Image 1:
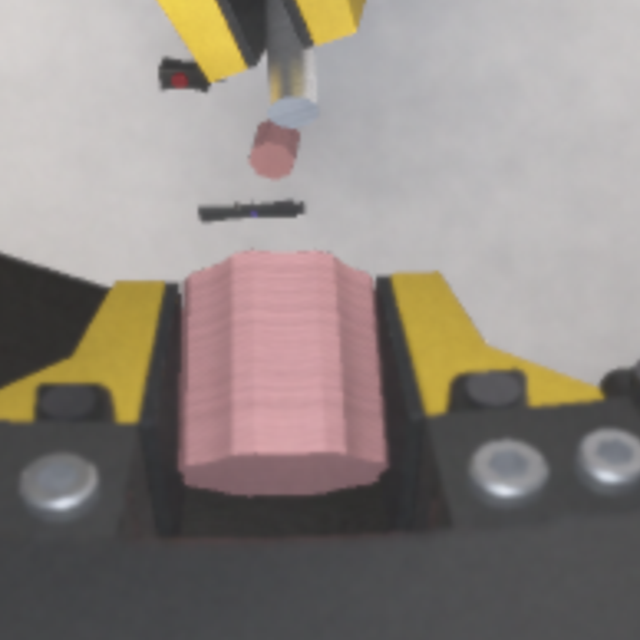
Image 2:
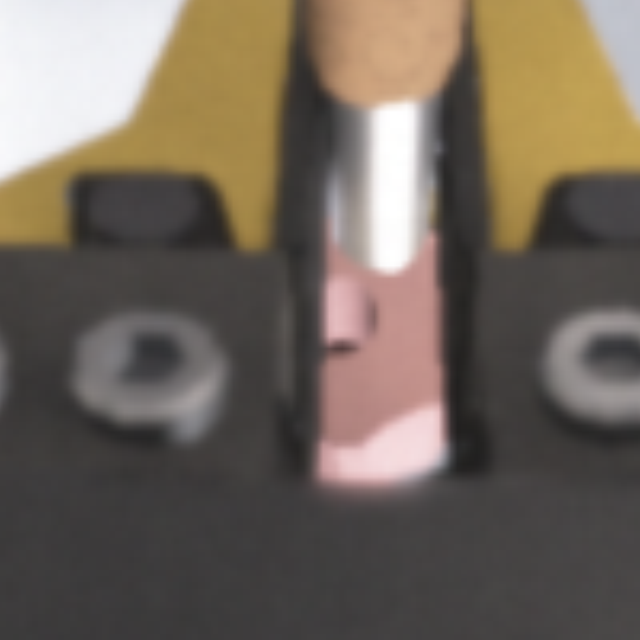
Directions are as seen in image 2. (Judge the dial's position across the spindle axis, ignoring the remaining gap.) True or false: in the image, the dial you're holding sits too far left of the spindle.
True

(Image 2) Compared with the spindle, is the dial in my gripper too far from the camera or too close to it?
It's too far from the camera.

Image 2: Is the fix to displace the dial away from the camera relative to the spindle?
No

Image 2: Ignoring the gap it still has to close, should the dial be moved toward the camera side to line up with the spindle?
Yes
